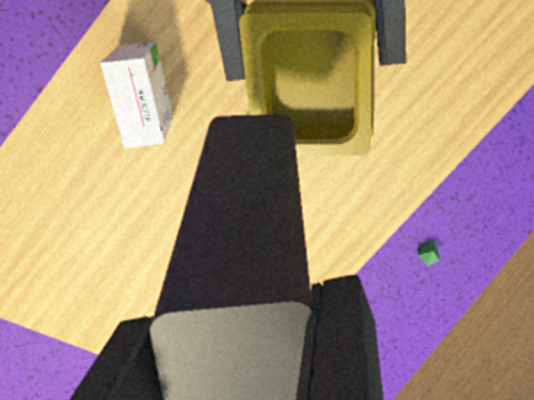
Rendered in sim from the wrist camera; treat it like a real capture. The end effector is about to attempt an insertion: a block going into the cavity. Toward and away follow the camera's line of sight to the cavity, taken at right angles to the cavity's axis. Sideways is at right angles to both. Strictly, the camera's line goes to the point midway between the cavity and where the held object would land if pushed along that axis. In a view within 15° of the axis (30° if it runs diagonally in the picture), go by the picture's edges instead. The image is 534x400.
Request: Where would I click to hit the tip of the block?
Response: (254, 164)
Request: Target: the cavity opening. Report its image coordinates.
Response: (308, 89)
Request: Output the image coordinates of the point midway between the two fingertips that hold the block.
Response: (246, 323)
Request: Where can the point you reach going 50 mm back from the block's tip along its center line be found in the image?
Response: (245, 283)
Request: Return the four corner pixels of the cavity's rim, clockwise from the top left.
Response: (257, 31), (353, 30), (354, 141), (268, 141)
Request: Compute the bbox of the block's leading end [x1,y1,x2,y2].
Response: [207, 113, 295, 212]
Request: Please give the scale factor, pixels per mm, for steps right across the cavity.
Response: 2.9
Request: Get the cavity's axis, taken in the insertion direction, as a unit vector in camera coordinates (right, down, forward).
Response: [0.02, -0.41, 0.91]
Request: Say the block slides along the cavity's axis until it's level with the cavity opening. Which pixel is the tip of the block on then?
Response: (270, 126)
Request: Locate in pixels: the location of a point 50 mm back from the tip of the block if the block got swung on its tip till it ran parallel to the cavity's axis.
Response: (201, 285)
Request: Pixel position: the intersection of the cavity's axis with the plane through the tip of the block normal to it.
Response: (298, 121)
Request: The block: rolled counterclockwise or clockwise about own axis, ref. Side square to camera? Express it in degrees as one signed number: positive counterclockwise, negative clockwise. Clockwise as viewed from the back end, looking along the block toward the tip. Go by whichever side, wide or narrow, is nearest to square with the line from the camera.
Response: 6
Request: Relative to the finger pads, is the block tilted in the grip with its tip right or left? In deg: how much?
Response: left, 10 deg
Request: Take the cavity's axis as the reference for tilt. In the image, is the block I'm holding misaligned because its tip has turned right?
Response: No
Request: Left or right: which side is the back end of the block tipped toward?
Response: Right
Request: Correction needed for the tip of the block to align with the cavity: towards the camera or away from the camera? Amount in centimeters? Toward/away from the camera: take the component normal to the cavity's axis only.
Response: towards, 1.87 cm
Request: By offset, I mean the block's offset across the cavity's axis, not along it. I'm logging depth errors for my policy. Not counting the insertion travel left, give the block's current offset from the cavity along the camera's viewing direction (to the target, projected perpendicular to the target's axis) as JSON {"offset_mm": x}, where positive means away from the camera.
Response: {"offset_mm": 18.7}
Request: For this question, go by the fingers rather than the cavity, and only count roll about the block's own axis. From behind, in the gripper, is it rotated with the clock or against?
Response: with
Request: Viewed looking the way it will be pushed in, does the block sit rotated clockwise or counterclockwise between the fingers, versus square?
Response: clockwise
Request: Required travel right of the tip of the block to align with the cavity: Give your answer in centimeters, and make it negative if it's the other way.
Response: 0.77
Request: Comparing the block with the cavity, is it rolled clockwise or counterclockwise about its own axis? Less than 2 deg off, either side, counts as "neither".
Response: clockwise
